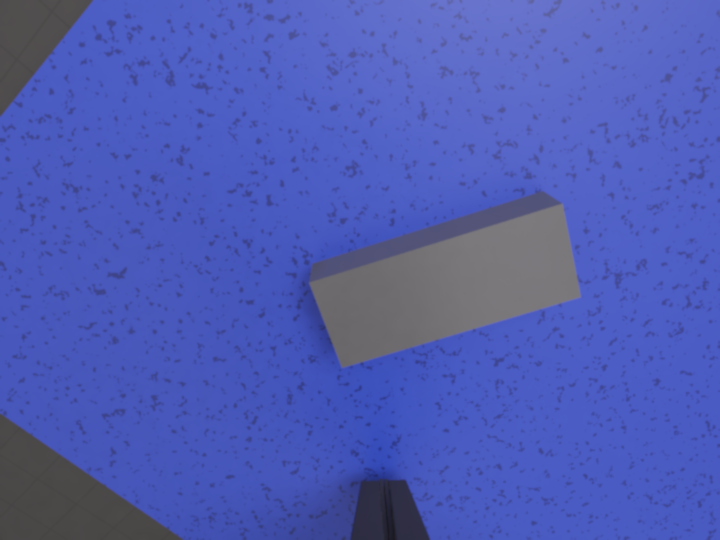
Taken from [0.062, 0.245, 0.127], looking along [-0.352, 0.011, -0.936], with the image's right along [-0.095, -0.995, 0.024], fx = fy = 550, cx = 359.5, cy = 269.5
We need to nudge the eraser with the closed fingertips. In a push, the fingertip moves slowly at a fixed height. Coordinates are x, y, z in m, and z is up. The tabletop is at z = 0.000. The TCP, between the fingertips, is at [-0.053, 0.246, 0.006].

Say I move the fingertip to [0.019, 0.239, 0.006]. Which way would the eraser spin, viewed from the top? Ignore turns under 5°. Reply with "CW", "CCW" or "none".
CW
